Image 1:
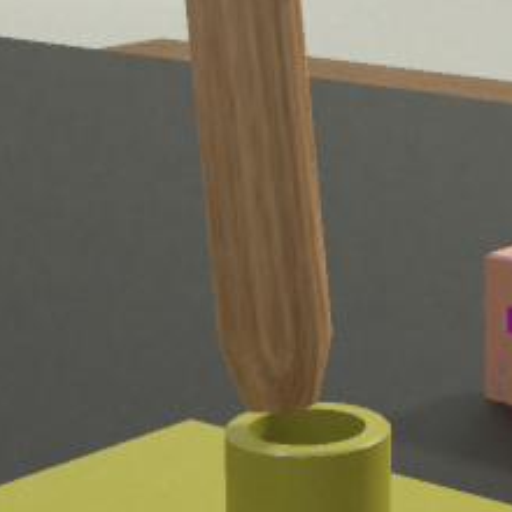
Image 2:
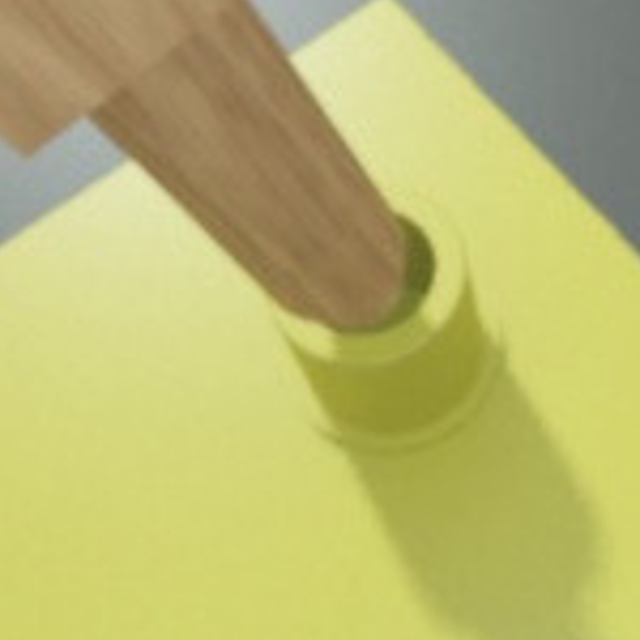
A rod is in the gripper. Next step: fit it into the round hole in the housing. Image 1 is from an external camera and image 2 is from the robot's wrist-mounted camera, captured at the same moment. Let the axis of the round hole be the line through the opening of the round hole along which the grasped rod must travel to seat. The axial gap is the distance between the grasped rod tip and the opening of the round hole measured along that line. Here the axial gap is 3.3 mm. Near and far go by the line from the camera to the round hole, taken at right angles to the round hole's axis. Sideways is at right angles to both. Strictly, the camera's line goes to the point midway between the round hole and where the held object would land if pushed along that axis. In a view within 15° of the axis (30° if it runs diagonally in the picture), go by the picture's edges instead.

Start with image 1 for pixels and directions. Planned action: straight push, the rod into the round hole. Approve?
No. Swing the rod's top 4 degrees right and 7 degrees toward the camera, pivoting on its tip. Shift the rod 3.4 mm right and 0.6 mm away from the camera. Then push it straight in.
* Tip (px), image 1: (281, 405)
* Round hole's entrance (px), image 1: (307, 426)
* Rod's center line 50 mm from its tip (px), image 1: (246, 37)
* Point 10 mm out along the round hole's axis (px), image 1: (306, 356)
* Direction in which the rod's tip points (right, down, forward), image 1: [0.08, 0.99, 0.10]
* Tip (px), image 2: (359, 285)
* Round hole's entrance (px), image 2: (364, 269)
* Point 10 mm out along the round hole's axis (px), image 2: (349, 228)
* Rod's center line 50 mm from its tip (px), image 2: (162, 49)
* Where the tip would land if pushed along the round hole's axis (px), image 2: (364, 298)
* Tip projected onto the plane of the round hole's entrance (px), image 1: (282, 428)
